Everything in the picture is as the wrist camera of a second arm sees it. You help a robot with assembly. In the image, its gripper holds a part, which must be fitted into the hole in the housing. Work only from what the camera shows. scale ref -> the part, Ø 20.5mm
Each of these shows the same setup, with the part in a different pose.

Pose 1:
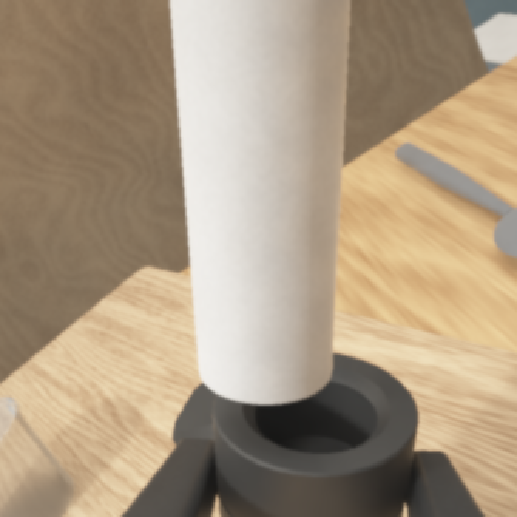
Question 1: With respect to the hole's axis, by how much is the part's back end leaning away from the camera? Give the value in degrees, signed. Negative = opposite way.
3
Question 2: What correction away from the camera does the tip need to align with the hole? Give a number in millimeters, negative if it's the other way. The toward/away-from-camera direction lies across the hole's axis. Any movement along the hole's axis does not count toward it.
4.0

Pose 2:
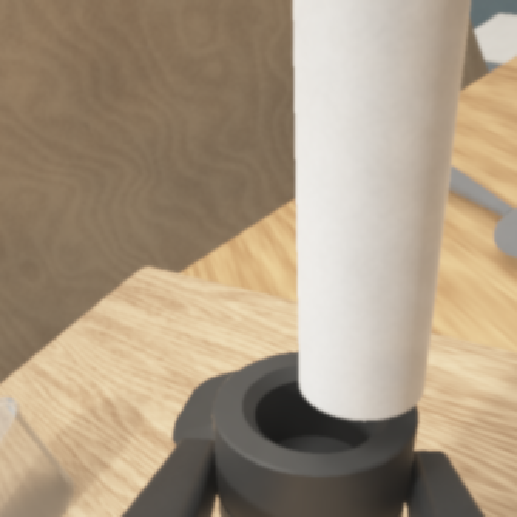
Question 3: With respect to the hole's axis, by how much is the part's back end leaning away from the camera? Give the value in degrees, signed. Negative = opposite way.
0
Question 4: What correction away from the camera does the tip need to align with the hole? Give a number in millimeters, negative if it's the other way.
0.9
